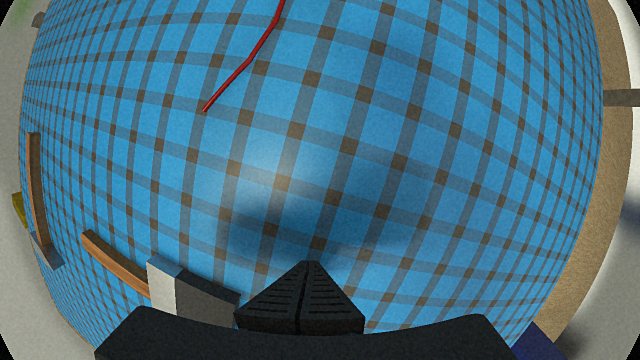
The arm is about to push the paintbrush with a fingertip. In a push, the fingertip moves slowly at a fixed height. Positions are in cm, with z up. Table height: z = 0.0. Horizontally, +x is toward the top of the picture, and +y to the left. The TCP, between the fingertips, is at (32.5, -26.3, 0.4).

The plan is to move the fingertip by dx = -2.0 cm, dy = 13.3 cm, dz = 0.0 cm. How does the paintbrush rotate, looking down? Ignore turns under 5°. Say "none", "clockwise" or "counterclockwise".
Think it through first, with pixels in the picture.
The push goes from (309, 269) to (143, 269).
In the picture, it goes mostly left.
The center of mass is at (161, 294).
The push's line passes above the center of mass.
Pushing left, above the center of mass, turns it counterclockwise.
Answer: counterclockwise

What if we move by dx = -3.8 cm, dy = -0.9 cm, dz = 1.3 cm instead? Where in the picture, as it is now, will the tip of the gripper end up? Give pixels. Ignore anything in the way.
(325, 331)
